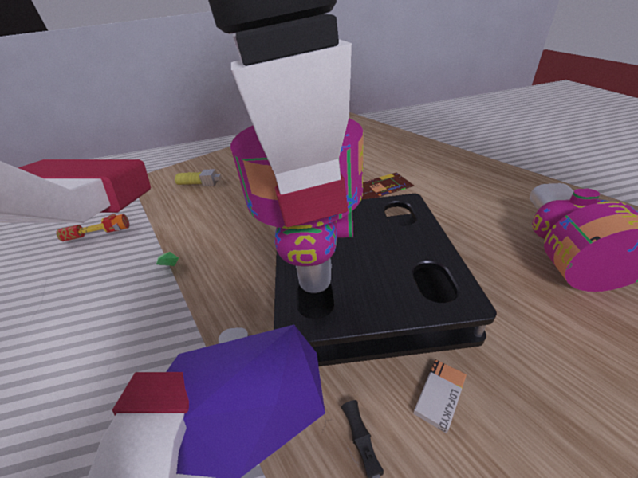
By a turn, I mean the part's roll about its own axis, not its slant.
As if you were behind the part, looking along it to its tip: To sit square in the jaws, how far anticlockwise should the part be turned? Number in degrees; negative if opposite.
16
